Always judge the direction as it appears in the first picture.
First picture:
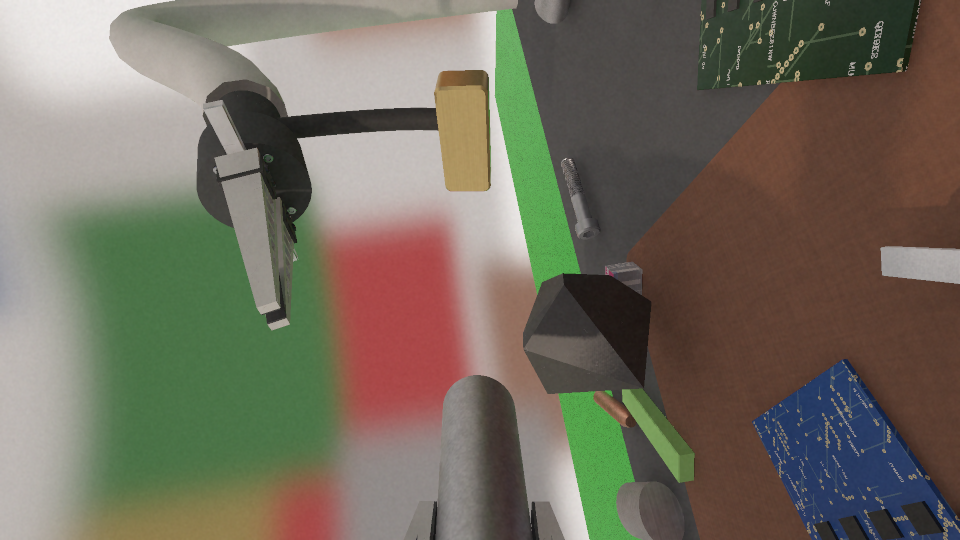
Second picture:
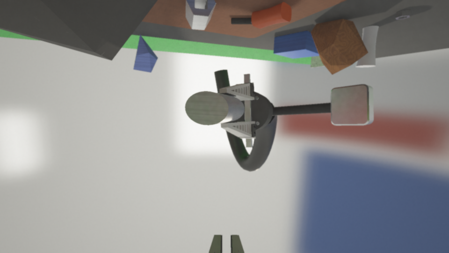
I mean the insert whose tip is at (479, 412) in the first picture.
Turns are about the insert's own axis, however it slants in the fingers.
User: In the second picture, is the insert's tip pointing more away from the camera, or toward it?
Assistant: toward

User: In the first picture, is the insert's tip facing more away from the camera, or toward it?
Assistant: away

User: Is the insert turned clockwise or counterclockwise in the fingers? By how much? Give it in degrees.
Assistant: counterclockwise, 6 deg
